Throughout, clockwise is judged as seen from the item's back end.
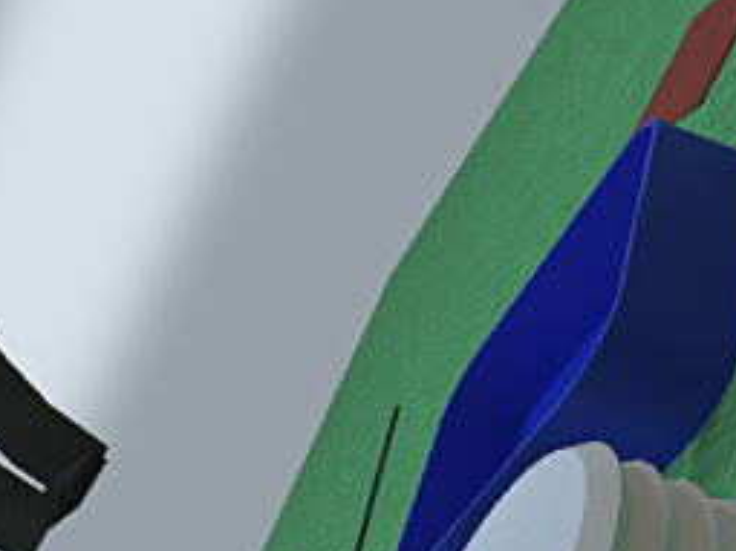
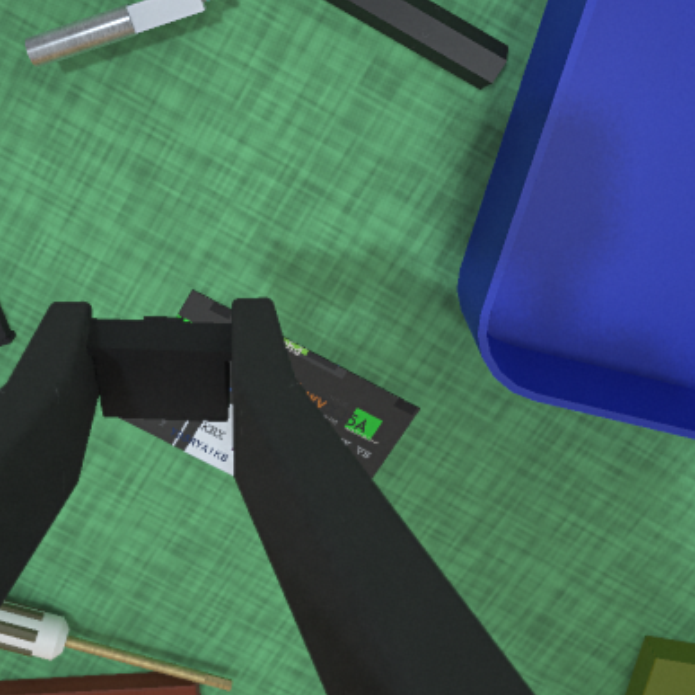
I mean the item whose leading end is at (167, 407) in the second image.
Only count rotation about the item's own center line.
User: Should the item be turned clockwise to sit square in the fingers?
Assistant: No
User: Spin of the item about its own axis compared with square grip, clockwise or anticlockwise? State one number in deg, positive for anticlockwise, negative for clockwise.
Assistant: -4
